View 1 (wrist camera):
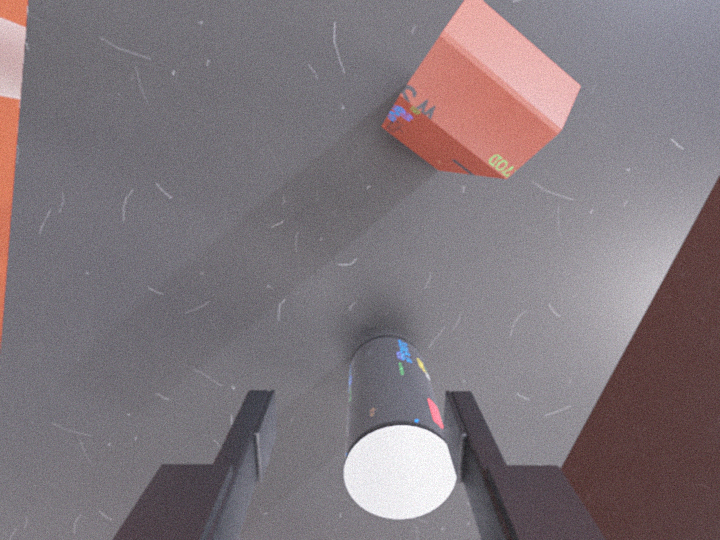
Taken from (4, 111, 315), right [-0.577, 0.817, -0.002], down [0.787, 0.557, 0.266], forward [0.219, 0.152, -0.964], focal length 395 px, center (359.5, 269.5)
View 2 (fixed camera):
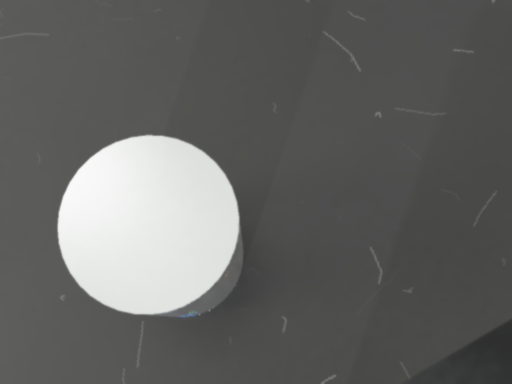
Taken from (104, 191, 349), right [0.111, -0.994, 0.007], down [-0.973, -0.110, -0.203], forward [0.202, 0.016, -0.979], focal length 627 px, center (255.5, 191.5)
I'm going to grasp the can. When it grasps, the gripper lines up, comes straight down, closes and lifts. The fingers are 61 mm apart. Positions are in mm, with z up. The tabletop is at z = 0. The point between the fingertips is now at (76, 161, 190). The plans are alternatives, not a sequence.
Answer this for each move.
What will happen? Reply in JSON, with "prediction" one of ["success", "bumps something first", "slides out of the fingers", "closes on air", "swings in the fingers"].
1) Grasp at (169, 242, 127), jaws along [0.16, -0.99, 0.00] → {"prediction": "closes on air"}
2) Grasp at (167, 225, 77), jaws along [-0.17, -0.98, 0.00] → {"prediction": "slides out of the fingers"}
